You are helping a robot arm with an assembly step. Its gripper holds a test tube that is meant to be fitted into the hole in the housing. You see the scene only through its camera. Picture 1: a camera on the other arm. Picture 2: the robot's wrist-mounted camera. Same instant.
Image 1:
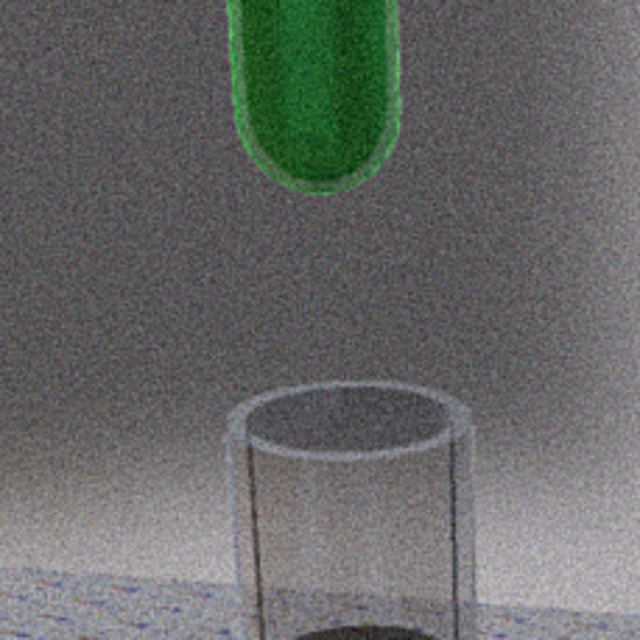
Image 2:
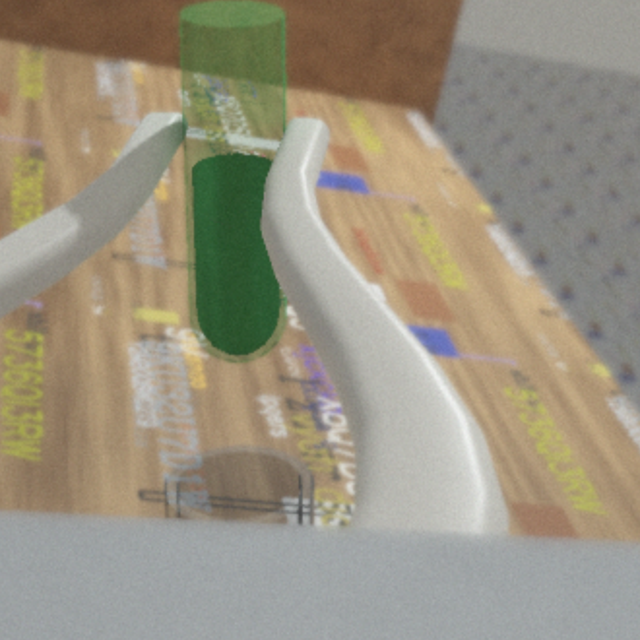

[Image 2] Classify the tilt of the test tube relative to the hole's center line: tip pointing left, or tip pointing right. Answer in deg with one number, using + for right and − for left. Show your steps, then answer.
Tip at (239, 356)
30 mm back along its center line: (234, 113)
If it were straight, that would be at (234, 113)
The difference has a component of 0.0 px left
At about 9.15 px/mm, that's 0.0 / 9.15 = 0.0 mm
Its tail end leans asin(0.0 / 30) = 0° that way
Answer: 0
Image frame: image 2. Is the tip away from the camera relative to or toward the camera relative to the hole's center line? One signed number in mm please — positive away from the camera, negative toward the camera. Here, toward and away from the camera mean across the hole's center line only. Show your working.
Image 2: tip at (239, 356), hole at (239, 484)
Image 1: tip at (322, 191), hole at (350, 418)
Let g be the gap along the axis, d the offset away from image 2's camera, and s the offset to the right in image 2
s ≈ 0.3 mm
In image 2 it looks 14.6 mm out along the axis: 0.85 g + 0.53 d = 14.6
In image 1 it looks -1.2 mm across the axis (right is positive): -0.91 d + 0.42 s = -1.2
Solving: g = 16.3 mm, d = 1.5 mm
Answer: 1.5
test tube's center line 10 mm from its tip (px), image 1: (314, 43)
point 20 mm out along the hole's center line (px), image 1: (337, 140)
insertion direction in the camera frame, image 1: [-0.01, 0.89, 0.45]
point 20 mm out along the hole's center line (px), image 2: (236, 334)
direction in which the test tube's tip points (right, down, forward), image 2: [-0.02, 0.93, 0.37]
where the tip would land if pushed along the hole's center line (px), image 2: (241, 477)
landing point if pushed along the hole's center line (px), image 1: (332, 415)
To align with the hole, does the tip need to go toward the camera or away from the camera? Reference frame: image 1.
toward
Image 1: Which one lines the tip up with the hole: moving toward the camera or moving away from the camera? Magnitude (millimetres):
toward, 0.9 mm
